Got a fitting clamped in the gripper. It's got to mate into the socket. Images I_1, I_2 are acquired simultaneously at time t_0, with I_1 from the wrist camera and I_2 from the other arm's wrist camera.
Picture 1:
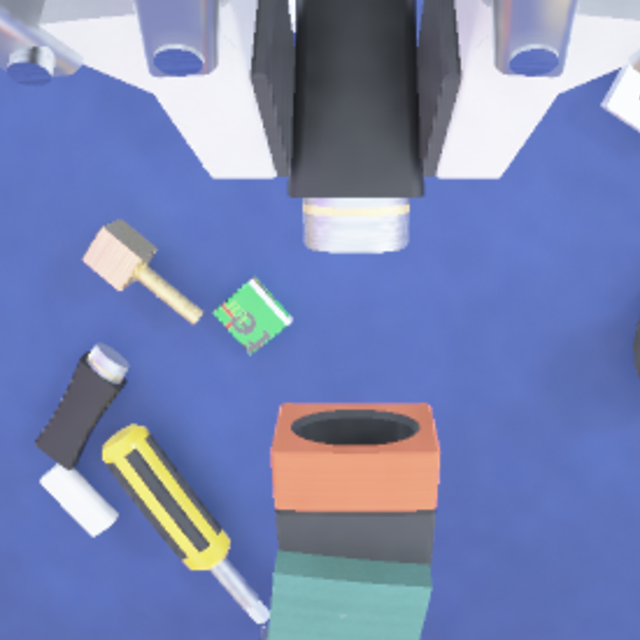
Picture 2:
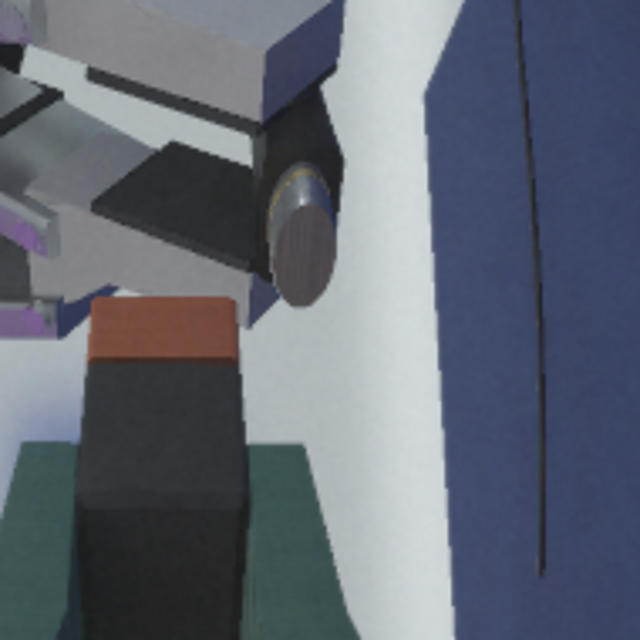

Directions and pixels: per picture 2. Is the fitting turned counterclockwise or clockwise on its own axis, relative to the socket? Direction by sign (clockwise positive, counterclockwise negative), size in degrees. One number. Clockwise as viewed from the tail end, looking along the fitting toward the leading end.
0
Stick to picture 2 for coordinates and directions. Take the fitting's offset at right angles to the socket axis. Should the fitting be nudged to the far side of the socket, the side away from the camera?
No
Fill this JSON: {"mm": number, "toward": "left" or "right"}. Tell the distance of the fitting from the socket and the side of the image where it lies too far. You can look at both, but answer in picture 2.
{"mm": 15.8, "toward": "right"}
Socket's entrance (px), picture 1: [355, 426]
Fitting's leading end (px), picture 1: [356, 246]
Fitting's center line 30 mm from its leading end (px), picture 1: [356, 37]
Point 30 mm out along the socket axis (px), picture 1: [355, 207]
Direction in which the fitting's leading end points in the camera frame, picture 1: [0.00, 0.96, 0.28]
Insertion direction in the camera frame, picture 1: [0.00, 0.96, 0.28]
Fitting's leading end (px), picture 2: [304, 258]
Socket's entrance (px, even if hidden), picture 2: [163, 380]
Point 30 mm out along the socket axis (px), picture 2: [164, 212]
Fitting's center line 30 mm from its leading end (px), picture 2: [285, 124]
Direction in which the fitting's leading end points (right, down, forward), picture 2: [0.00, 0.64, -0.77]
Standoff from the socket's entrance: 20.9 mm
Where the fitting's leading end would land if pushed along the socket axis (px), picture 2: [322, 380]
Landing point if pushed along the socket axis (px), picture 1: [356, 374]
